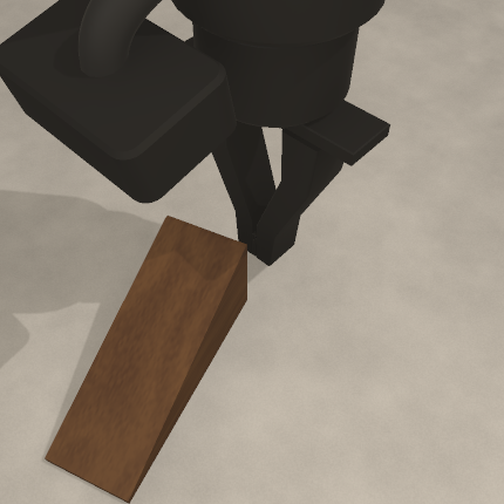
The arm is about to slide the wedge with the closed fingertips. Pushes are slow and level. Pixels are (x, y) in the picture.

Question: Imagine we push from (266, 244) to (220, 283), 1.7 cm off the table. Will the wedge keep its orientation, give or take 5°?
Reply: Yes
